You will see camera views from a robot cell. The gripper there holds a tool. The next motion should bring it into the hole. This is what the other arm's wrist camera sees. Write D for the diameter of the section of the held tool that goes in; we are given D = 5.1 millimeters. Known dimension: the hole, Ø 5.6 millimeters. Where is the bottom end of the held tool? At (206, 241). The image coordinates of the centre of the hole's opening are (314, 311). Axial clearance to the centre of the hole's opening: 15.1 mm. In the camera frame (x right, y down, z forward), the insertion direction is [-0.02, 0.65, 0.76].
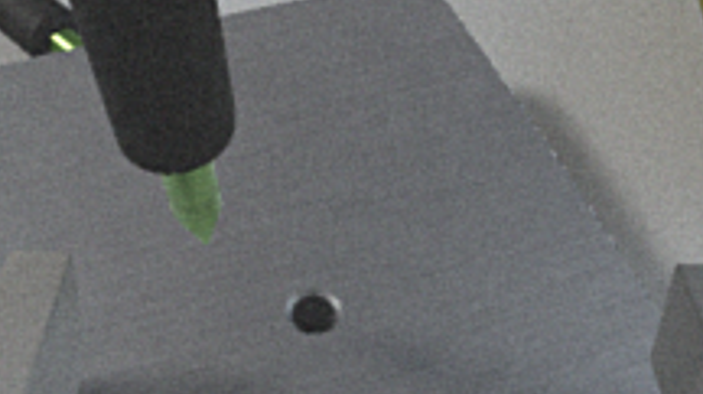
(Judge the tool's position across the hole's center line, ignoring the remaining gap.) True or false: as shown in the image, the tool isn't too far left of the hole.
False
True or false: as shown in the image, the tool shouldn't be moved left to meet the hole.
True
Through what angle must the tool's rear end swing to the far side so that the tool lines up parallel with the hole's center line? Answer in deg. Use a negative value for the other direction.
10
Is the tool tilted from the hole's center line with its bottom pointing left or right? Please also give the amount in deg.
Right, 4°
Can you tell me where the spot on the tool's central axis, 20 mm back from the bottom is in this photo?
(178, 135)
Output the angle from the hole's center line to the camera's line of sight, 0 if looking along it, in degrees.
35°
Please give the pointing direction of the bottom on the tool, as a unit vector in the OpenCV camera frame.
[0.05, 0.50, 0.86]
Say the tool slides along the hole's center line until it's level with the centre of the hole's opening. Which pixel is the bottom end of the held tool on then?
(212, 321)
